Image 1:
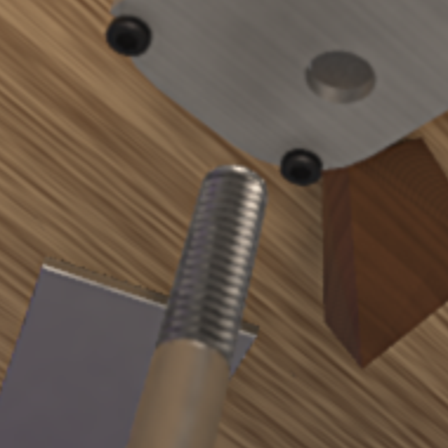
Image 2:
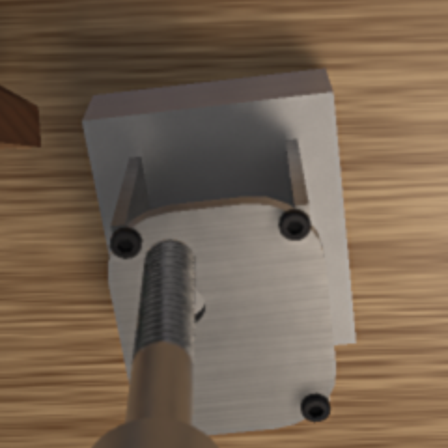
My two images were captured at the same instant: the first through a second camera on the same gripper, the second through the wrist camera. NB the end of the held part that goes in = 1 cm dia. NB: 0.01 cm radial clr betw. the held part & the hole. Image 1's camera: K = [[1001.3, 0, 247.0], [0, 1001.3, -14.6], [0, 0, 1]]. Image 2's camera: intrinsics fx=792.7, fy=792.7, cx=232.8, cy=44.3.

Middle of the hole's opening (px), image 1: (340, 77)
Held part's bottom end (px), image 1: (235, 187)
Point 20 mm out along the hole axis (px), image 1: (328, 182)
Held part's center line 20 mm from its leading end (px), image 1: (207, 301)
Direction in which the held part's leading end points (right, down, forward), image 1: [0.17, -0.58, 0.80]
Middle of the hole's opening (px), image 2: (181, 306)
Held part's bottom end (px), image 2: (169, 260)
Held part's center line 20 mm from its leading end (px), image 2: (165, 328)
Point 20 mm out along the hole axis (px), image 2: (175, 373)
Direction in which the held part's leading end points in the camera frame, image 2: [-0.04, -0.32, 0.95]
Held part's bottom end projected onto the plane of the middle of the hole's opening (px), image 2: (174, 228)
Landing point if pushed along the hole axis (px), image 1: (247, 132)
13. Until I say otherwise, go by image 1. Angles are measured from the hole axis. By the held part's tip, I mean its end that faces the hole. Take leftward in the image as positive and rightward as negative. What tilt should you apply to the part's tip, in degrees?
2°
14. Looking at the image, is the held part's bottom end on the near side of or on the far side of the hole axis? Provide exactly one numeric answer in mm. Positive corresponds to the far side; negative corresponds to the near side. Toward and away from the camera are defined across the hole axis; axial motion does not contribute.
14.4
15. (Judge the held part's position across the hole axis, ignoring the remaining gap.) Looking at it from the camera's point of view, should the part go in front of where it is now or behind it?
front
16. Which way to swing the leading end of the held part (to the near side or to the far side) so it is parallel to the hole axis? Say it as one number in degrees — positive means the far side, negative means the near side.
-1
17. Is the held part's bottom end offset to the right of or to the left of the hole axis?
Left
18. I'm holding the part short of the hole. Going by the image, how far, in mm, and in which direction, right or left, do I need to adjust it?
12.3 mm, right
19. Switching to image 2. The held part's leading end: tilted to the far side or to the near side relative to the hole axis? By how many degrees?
0°
